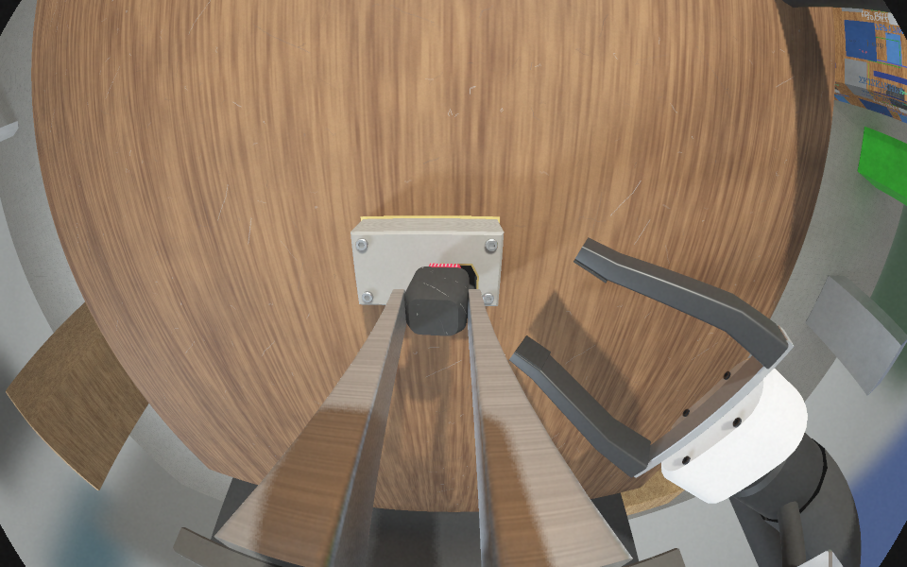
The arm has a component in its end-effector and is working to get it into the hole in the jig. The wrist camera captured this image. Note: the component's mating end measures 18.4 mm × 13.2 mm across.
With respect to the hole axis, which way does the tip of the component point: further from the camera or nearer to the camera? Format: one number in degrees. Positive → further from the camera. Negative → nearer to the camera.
3.1

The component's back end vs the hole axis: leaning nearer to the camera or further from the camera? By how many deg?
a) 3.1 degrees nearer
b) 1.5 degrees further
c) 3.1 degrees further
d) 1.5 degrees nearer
a

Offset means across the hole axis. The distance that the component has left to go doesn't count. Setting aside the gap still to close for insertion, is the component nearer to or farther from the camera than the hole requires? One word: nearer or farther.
nearer

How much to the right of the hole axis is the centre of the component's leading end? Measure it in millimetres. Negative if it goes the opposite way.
-5.4

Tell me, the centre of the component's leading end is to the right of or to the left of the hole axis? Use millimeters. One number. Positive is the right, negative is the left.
-5.4

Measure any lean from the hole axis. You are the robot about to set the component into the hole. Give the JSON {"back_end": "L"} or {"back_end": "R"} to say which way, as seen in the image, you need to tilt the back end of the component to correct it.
{"back_end": "R"}

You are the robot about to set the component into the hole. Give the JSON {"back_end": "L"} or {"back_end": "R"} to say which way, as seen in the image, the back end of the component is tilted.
{"back_end": "L"}
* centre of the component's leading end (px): (444, 277)
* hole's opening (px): (456, 279)
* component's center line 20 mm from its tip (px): (439, 296)
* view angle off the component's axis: 22.7 degrees
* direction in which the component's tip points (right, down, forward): [0.08, -0.38, 0.92]
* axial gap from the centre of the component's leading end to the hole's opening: 4.1 mm
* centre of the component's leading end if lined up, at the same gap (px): (456, 283)
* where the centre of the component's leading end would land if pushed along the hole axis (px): (444, 273)
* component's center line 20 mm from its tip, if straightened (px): (443, 298)
